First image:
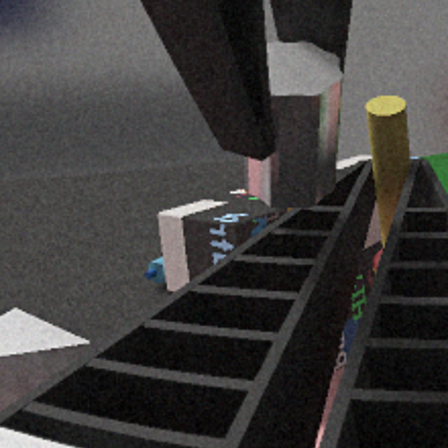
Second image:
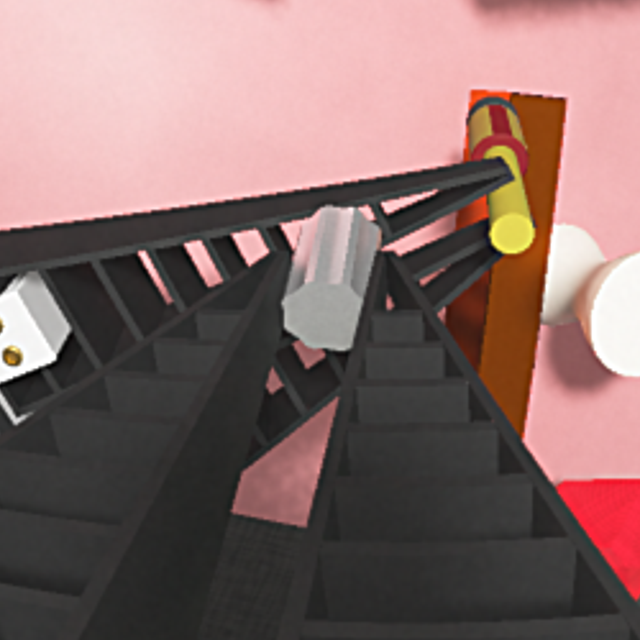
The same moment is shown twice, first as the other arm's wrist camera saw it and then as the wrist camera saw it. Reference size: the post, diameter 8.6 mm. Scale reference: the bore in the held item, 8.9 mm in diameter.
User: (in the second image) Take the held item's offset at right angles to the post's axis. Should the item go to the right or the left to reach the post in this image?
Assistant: The right

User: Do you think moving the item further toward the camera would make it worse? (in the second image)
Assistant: No

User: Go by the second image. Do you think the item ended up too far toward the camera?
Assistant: No

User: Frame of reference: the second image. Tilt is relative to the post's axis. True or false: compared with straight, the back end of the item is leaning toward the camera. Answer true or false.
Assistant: false

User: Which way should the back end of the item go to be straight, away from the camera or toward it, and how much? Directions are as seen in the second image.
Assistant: Toward the camera, 12 degrees.

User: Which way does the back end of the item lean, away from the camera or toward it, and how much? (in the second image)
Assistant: Away from the camera, 12 degrees.
